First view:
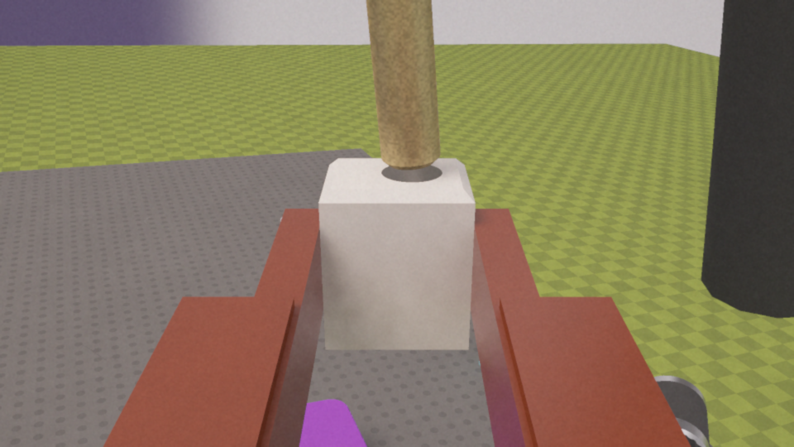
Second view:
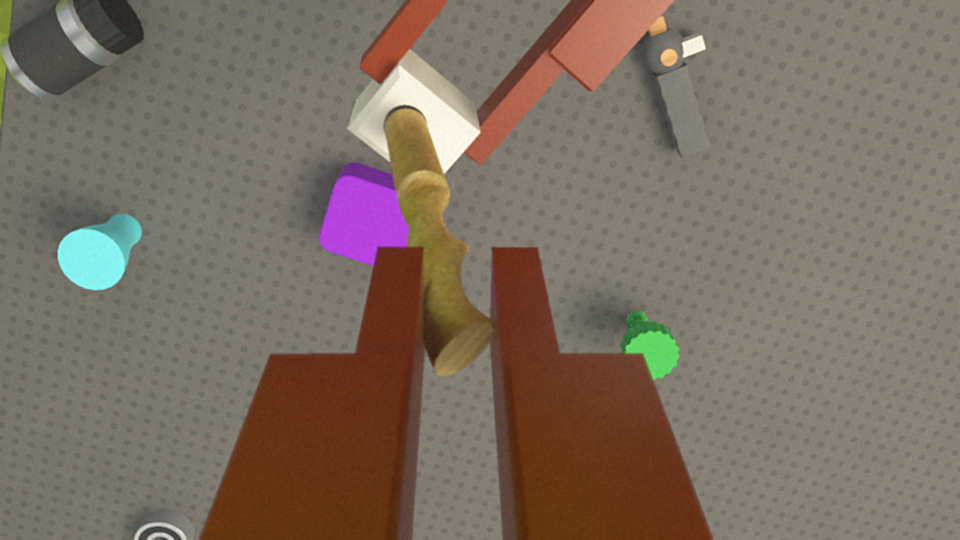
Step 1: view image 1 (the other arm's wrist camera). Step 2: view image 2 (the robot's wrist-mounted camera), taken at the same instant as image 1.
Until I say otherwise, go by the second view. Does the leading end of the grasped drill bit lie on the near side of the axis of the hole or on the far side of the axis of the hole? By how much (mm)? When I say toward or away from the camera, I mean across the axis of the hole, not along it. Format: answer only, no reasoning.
0 mm

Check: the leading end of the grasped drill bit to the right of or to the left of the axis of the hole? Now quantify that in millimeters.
0 mm

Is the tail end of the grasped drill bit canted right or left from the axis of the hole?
right

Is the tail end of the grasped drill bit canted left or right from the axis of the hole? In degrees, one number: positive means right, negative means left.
+6

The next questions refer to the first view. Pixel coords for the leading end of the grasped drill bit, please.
[411, 161]

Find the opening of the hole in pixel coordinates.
[411, 172]

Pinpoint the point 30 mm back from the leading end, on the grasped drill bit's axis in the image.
[400, 20]

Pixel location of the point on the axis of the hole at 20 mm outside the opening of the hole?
[412, 81]

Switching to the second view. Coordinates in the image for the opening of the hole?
[405, 126]

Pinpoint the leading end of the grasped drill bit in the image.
[405, 128]

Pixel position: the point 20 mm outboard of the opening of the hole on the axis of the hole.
[403, 146]

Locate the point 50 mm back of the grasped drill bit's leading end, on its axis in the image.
[421, 186]

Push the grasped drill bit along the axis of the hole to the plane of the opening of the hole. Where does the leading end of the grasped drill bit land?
[406, 126]

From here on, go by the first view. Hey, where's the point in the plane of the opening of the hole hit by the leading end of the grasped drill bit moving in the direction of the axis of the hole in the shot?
[411, 172]

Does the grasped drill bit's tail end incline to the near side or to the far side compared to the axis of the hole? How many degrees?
near side, 3 degrees
